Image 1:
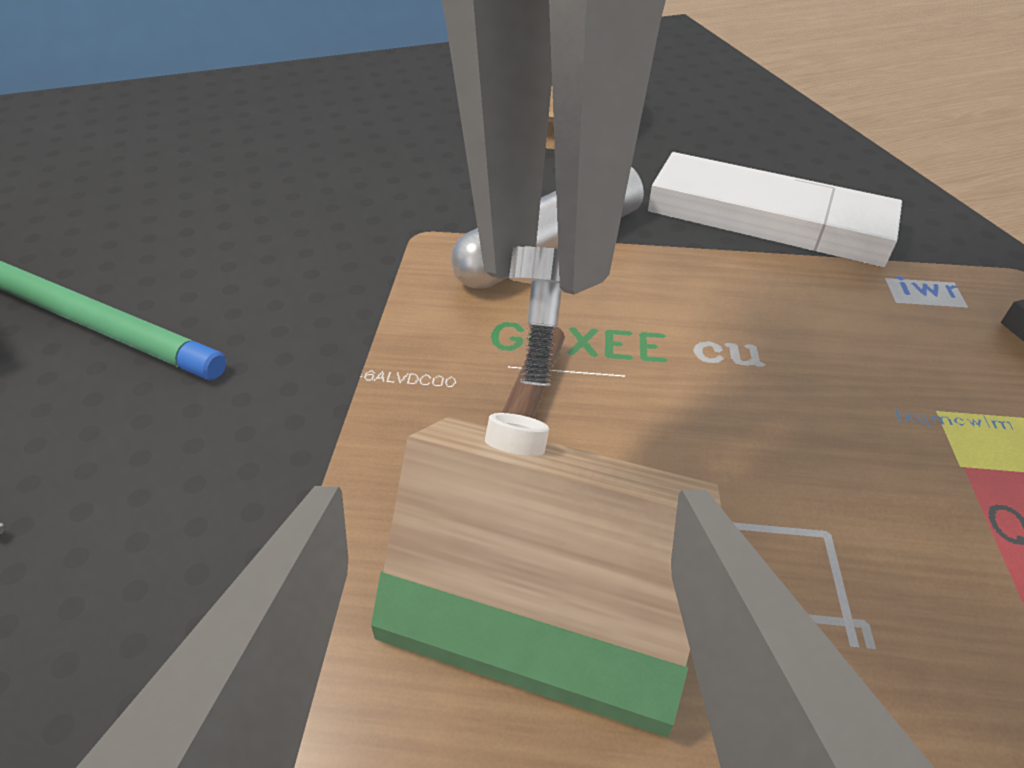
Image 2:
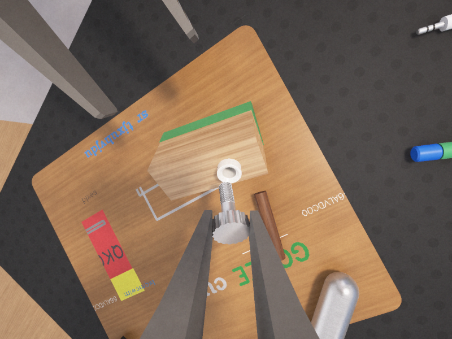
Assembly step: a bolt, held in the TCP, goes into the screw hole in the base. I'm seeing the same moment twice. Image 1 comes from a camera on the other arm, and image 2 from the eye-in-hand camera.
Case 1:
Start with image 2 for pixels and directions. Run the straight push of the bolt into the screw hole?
No. Swing the bolt's back end 7° left and 2° closer to the camera, pivoting on its tip. Shift the bolt 2.1 mm right. Then push it straight in.
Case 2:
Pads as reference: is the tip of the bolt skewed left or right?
Left
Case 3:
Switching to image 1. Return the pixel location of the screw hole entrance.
(519, 421)
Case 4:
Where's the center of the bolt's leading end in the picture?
(535, 384)
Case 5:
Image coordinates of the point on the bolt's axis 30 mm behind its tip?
(549, 264)
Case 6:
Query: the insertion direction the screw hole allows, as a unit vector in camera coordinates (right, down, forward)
[-0.19, 0.97, 0.16]
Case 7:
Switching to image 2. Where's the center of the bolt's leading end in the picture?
(225, 186)
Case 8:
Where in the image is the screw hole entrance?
(229, 174)
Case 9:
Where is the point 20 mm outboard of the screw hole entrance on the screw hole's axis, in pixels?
(228, 197)
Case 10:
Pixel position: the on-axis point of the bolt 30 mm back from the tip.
(231, 229)
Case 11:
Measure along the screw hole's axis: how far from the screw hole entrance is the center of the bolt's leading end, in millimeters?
10.3 mm
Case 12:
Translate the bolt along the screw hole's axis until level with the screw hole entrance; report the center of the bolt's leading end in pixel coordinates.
(225, 174)
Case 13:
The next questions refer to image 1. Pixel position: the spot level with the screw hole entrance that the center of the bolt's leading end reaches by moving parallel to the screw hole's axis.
(526, 423)
